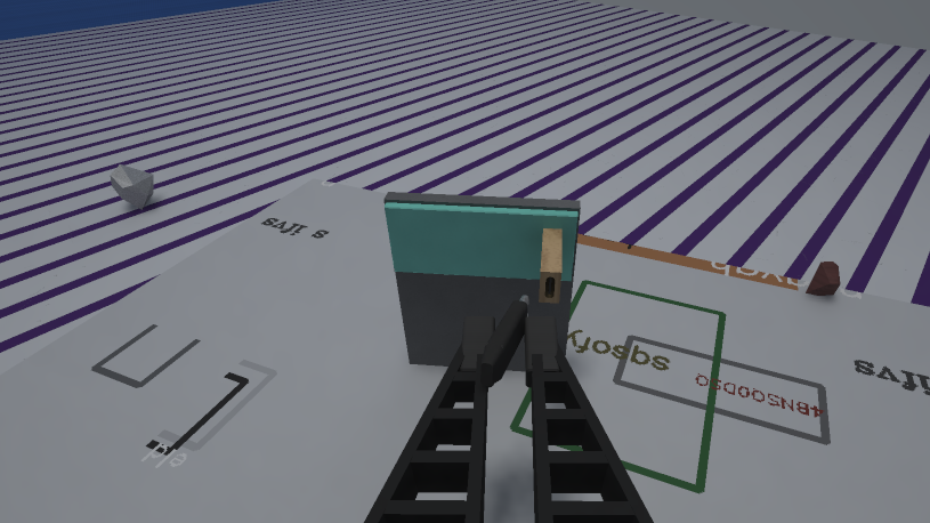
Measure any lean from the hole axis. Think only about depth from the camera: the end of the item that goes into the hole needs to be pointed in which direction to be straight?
Toward the camera
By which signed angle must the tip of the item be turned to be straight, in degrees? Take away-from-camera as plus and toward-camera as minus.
-14°
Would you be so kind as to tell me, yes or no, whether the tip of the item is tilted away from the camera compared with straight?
Yes
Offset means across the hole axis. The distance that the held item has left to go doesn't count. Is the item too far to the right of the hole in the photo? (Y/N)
N
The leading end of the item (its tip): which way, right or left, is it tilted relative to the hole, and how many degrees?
Right, 10°
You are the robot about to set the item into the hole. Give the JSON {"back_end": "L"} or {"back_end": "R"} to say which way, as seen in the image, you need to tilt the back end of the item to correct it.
{"back_end": "R"}
